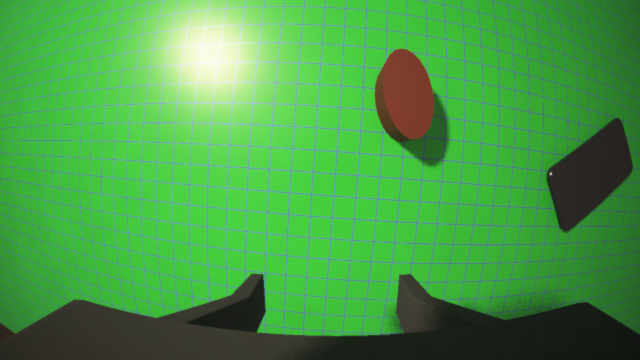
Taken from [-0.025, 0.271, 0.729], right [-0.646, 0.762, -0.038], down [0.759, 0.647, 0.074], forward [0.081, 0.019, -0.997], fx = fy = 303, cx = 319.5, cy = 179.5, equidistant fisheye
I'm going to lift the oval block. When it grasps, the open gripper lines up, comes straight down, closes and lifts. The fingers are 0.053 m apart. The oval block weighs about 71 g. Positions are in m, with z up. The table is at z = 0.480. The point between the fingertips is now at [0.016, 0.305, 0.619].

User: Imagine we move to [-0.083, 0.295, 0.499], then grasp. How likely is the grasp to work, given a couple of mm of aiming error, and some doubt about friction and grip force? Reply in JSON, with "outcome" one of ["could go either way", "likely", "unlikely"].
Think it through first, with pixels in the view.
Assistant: Open fingertips: [370, 120] and [435, 122]
Their height above the table: 0.019 m
Way in: clear.
The fingers overlap it by 0.022 m from their tips.
Width at the pads: 0.034 m
Once gripped, the pads press on it about 10° from head-on.
Weight: about 71 g
Center of mass: [402, 97], 0.018 m horizontally from the middle of where it's gripped
The pads can hold that.
Answer: {"outcome": "likely"}

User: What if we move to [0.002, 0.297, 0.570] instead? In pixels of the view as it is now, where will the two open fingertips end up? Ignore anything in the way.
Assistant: [286, 227] and [384, 227]
